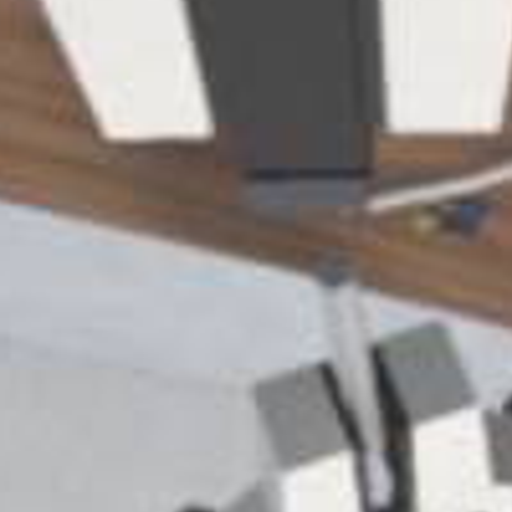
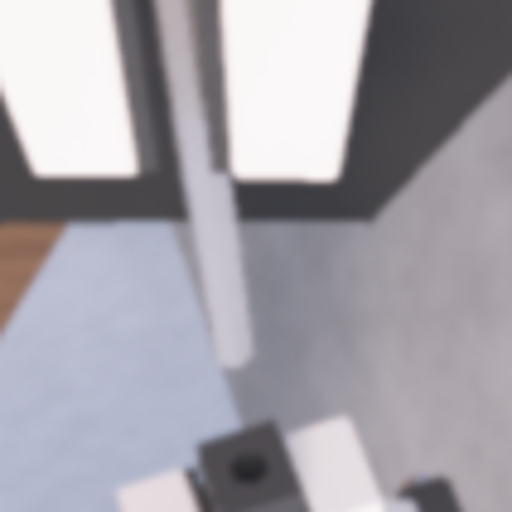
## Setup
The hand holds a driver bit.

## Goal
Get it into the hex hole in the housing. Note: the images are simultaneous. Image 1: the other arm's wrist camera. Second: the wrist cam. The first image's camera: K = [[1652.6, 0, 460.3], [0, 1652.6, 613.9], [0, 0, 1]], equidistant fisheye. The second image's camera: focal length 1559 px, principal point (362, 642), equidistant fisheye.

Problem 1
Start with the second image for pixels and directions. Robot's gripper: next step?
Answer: It's lined up and straight, so guide it straight in.

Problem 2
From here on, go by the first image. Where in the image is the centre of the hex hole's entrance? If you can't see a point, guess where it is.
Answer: (314, 157)

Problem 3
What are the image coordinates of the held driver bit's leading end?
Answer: (334, 273)

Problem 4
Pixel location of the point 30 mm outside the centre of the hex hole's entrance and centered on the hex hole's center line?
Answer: (340, 303)

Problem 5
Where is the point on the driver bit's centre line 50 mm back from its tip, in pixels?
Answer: (369, 437)

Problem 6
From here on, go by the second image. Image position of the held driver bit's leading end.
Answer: (232, 352)

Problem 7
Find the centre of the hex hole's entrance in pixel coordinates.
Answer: (248, 467)

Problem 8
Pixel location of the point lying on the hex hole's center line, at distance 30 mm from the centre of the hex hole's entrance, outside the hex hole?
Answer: (226, 309)

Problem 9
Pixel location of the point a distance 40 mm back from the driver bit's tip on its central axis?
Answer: (187, 59)

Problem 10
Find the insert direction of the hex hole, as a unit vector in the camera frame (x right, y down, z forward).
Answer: [0.00, 0.38, 0.92]

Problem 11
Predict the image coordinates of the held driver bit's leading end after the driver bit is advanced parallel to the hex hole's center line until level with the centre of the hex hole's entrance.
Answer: (248, 468)

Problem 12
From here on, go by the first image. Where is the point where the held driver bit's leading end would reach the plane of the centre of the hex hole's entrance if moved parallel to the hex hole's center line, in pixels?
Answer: (314, 157)
